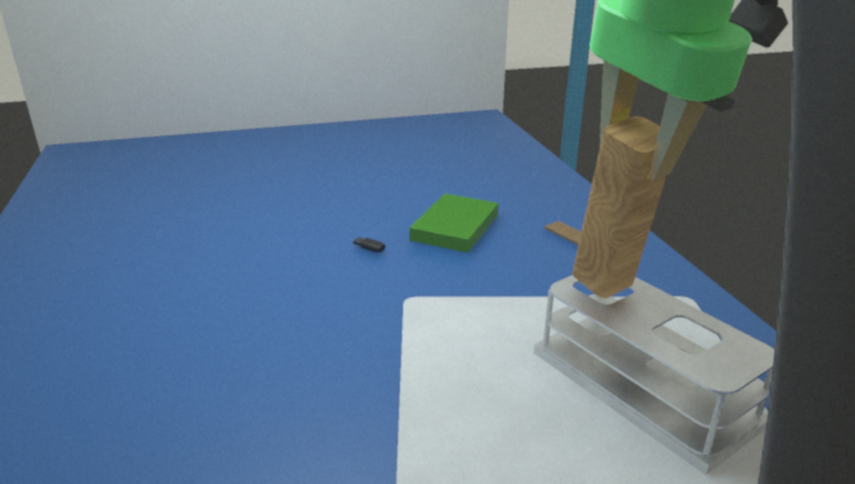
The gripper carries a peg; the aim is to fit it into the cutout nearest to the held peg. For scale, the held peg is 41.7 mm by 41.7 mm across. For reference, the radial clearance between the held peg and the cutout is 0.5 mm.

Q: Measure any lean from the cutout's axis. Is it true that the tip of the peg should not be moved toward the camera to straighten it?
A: No
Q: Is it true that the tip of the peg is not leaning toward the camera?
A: Yes
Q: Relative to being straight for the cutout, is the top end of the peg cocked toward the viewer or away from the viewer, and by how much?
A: Toward the viewer, 11°
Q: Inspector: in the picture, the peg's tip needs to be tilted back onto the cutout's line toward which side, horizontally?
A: Right
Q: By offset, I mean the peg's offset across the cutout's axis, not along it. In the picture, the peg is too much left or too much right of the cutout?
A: Too much left
